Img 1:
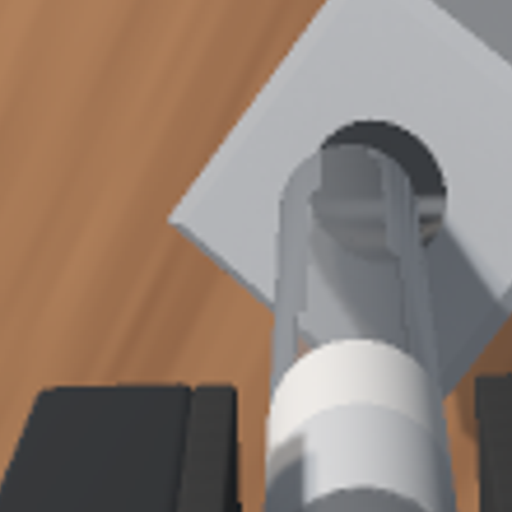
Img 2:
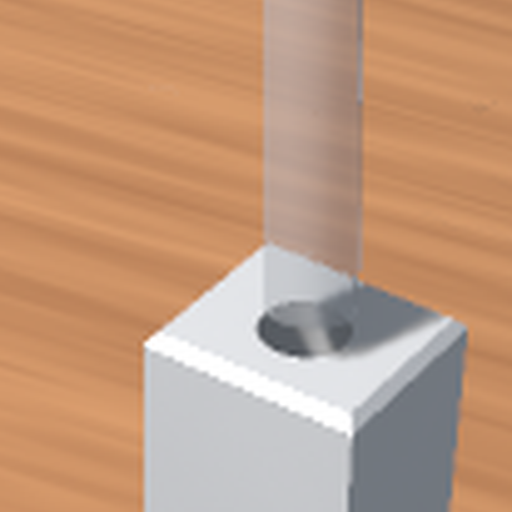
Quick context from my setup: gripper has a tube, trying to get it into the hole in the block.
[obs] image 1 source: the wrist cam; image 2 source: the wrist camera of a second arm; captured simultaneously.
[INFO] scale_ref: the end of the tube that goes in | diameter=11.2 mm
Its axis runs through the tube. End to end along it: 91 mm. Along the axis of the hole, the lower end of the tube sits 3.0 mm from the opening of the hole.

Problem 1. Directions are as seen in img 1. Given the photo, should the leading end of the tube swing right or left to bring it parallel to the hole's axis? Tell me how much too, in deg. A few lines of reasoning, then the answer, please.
Leading end at (348, 209)
50 mm back along its center line: (358, 458)
If it were straight, that would be at (107, 456)
The difference has a component of 239.4 px right
At about 15.37 px/mm, that's 239.4 / 15.37 = 15.6 mm
Its tail end leans asin(15.6 / 50) = 18° that way, so its leading end points left
=> right, 18 degrees
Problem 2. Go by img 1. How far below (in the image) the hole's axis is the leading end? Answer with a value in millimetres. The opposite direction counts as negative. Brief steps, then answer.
Leading end at (348, 209), hole at (377, 191)
Gap along the axis ≈ 3.0 mm
Pushed straight in, it lands at (359, 198)
Its miss has a component of 8.9 px toward the bottom of the picture
Scale that way ≈ 12.15 px/mm
Offset = 8.9 / 12.15 = 0.7 mm
=> 0.7
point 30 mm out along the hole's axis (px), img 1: (253, 319)
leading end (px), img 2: (312, 316)
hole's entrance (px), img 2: (304, 329)
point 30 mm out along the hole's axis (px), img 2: (315, 108)
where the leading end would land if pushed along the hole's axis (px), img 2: (311, 336)
